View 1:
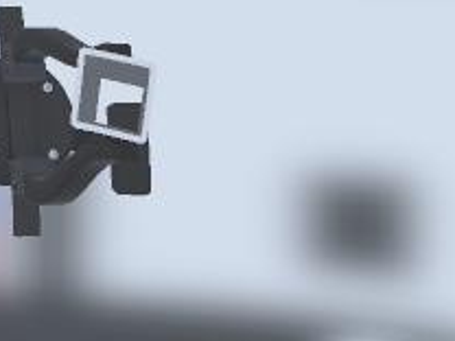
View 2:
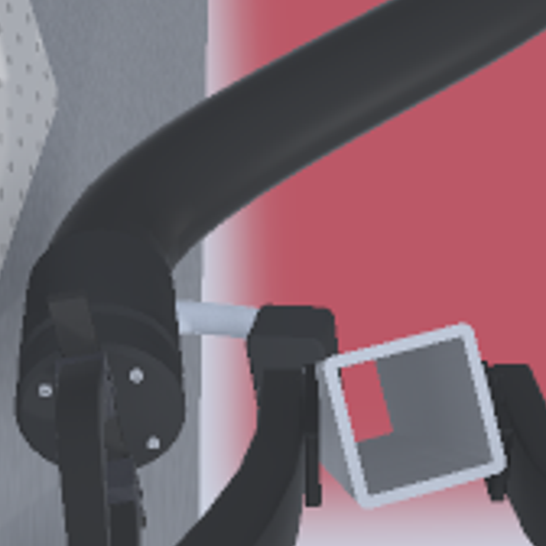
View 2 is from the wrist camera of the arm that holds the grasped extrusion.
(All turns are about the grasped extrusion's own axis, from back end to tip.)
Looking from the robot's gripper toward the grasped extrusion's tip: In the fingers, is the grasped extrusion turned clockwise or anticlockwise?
anticlockwise
